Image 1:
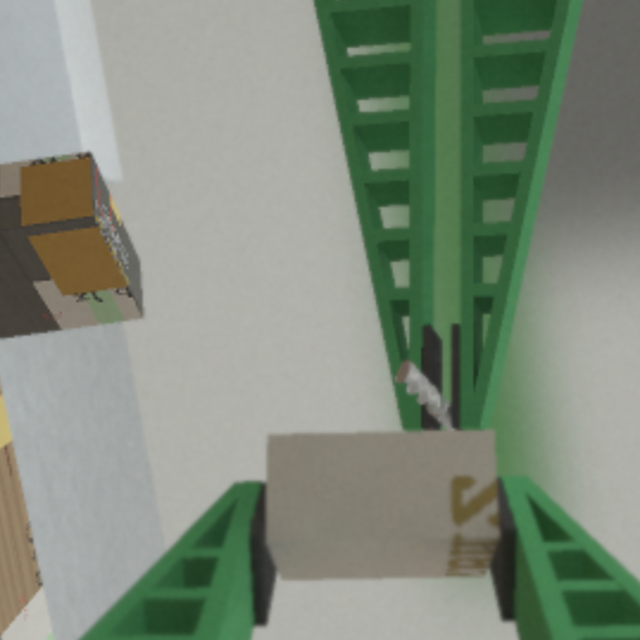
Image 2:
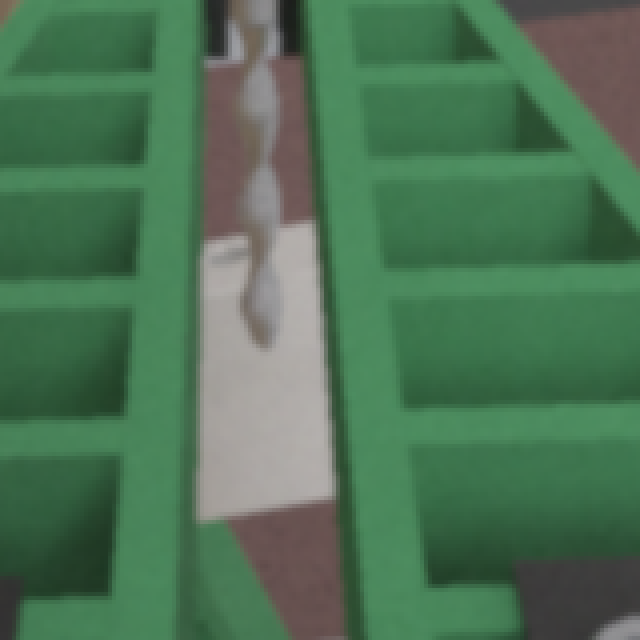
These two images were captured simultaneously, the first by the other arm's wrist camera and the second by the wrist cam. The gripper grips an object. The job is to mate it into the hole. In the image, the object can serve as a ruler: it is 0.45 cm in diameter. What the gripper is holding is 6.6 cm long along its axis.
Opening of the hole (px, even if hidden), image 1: [370, 541]
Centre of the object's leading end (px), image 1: [403, 371]
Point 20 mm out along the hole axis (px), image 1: [371, 567]
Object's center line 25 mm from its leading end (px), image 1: [427, 395]
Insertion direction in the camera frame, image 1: [0.00, -0.29, -0.96]
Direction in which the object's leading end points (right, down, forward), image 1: [-0.20, -0.11, -0.97]
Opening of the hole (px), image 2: [228, 256]
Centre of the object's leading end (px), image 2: [262, 338]
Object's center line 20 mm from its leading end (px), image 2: [257, 167]
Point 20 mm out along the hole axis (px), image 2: [189, 97]
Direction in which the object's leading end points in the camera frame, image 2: [0.02, 0.93, 0.36]
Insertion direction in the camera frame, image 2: [0.23, 0.96, 0.18]
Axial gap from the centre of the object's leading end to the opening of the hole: 2 mm
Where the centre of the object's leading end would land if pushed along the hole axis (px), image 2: [267, 361]
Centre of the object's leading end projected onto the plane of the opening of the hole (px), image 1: [403, 366]
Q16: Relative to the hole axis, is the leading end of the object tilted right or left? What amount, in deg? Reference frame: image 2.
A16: 10 deg left
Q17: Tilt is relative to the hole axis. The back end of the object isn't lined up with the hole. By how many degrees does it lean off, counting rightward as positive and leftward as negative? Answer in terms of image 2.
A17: +10°
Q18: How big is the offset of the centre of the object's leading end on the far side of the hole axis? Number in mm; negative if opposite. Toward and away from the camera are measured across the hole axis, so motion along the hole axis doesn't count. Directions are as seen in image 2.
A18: -32
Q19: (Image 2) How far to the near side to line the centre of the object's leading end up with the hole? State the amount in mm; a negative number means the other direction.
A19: -32
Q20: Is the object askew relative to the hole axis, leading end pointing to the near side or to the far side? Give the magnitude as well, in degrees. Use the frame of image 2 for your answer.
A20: 12 deg to the far side
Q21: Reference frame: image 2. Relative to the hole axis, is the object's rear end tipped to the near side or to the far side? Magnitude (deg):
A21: 12 deg to the near side
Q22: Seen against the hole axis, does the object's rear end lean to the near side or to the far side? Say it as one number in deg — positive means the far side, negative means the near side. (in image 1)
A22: 11
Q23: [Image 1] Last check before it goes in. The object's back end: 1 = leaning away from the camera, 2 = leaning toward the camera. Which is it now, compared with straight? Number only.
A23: 1
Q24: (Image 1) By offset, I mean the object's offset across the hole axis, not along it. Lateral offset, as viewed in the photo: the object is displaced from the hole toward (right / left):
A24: Right
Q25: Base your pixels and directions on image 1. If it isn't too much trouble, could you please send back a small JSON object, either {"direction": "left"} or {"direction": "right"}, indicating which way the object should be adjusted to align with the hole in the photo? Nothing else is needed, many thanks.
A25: {"direction": "left"}
